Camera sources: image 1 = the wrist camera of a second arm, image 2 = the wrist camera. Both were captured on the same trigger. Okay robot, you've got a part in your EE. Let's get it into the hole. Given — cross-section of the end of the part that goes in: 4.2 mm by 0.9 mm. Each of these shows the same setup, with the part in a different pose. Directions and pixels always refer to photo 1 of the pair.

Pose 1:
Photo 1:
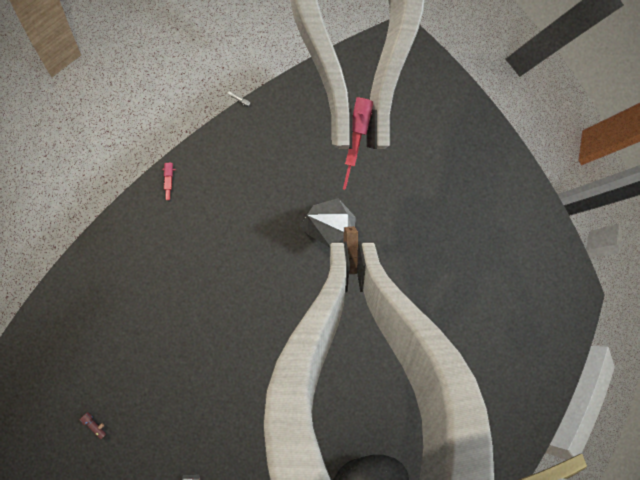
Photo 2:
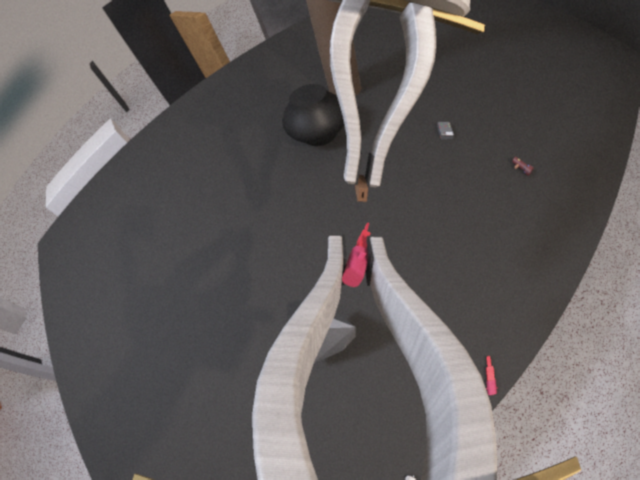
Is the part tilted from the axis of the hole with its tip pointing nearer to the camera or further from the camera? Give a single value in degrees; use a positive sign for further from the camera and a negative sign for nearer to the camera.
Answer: -3.1
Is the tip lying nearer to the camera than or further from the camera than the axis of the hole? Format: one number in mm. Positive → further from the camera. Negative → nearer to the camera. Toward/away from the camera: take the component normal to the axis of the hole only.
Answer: 9.8

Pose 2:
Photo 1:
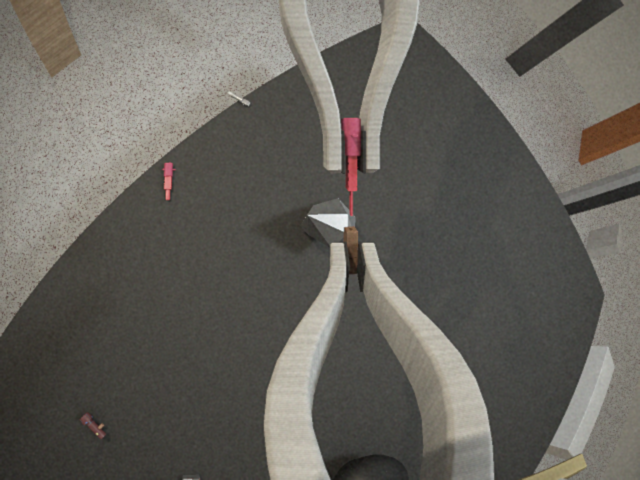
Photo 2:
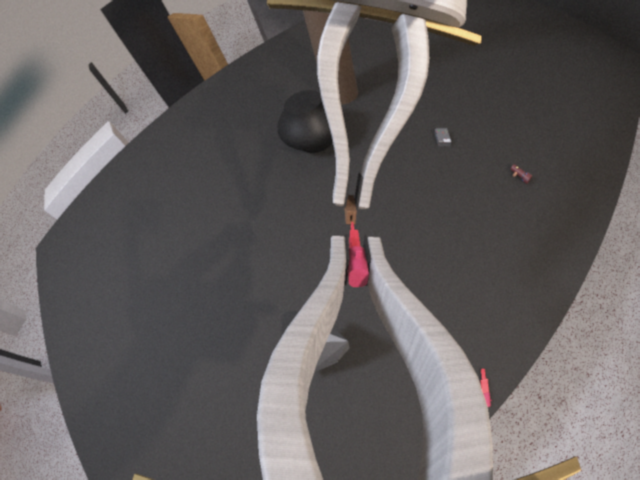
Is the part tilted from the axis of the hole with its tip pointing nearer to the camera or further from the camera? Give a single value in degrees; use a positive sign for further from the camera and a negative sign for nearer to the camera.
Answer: 0.0
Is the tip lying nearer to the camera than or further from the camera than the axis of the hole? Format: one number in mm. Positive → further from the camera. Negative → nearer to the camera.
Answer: 0.0
